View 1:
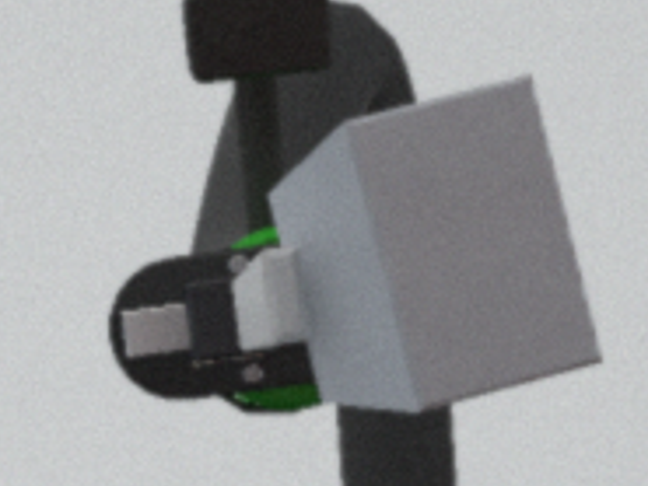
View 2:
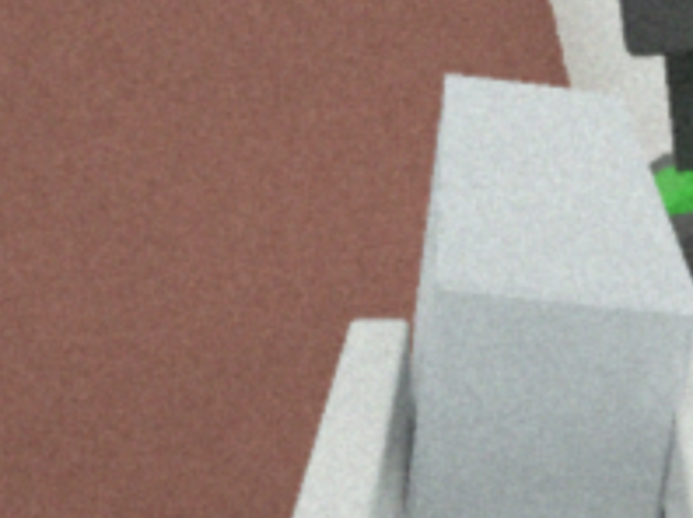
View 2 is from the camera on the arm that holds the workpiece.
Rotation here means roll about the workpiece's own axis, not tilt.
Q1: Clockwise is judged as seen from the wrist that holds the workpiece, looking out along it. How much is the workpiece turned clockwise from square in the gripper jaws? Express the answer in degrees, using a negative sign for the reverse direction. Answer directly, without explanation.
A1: 7
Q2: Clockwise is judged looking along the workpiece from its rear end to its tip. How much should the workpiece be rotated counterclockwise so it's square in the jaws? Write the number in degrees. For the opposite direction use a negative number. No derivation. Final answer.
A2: 7
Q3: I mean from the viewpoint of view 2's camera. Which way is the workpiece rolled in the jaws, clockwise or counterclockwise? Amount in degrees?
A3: 7° clockwise
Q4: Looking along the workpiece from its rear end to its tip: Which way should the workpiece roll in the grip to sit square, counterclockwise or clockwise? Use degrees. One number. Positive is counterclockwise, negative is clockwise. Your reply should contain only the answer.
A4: 7
